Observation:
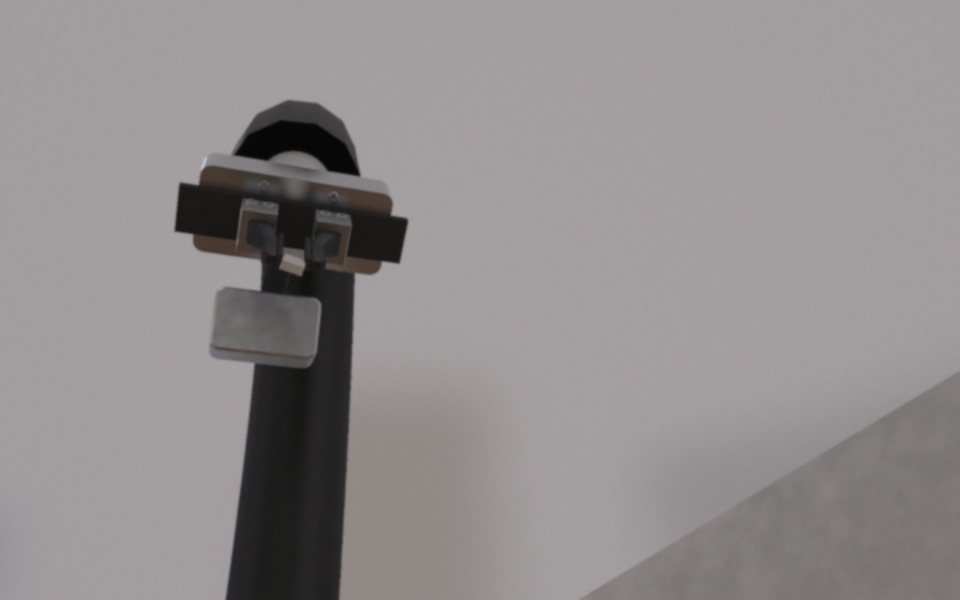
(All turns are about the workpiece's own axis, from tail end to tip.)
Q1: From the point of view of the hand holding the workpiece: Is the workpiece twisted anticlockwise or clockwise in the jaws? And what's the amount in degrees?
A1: 11° anticlockwise

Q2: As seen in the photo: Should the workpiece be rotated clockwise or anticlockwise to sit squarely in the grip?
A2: anticlockwise

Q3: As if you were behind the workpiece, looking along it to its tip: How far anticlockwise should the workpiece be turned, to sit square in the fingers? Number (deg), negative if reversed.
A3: -11
